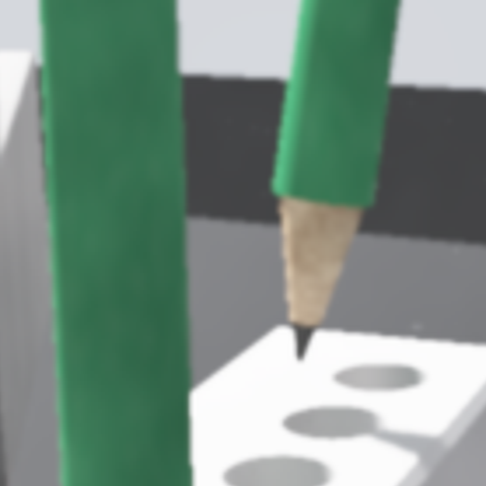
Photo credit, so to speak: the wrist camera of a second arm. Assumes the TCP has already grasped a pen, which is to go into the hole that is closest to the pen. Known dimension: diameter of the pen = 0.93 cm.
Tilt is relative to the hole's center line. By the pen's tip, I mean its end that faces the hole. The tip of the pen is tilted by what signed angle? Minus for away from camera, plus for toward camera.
+4°
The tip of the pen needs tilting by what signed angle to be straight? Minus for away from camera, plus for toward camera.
-4°
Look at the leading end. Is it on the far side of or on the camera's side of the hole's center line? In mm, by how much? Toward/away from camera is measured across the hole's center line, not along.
Far side, 3.2 mm
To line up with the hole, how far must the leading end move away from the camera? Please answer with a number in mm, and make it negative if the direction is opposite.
-3.2
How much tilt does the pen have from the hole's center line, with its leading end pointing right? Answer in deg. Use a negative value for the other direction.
-9
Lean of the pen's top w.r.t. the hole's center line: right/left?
Right
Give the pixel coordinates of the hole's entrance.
[333, 422]
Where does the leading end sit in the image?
[299, 362]
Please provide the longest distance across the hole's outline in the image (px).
108 px
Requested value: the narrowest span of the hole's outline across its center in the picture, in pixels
37 px
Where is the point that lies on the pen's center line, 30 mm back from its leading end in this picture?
[344, 46]
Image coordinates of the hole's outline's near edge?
[334, 441]
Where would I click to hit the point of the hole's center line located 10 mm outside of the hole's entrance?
[331, 318]
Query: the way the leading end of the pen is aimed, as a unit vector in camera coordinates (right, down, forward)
[-0.14, 0.99, 0.10]
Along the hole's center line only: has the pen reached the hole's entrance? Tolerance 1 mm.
No
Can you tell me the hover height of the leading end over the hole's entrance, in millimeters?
4.8 mm
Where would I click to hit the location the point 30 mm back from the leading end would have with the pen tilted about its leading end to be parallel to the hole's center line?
[292, 46]
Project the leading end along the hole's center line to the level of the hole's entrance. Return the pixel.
[300, 410]
